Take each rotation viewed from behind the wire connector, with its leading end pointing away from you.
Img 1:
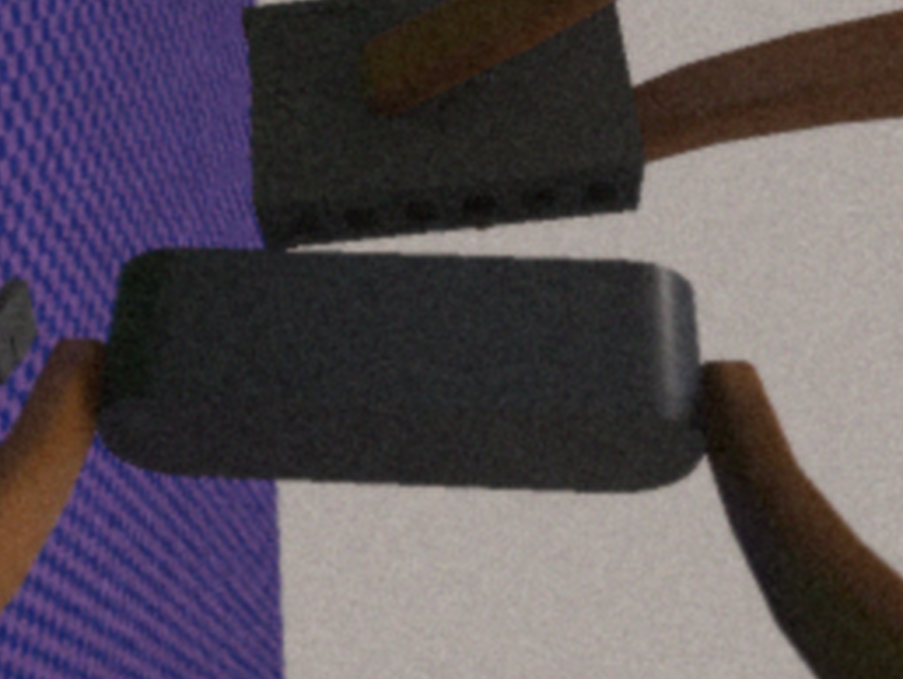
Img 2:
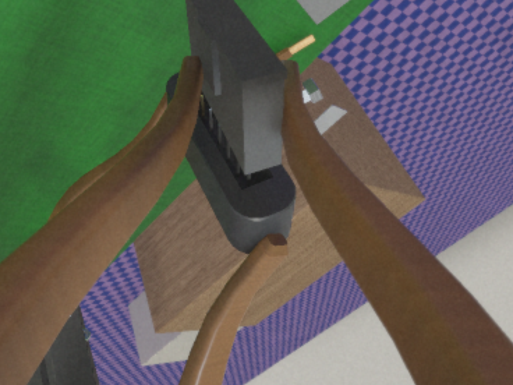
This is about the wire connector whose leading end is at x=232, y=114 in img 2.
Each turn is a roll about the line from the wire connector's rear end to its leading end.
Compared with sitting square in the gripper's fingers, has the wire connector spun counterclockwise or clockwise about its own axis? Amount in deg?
22° counterclockwise
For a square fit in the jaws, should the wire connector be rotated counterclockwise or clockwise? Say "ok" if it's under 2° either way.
Clockwise
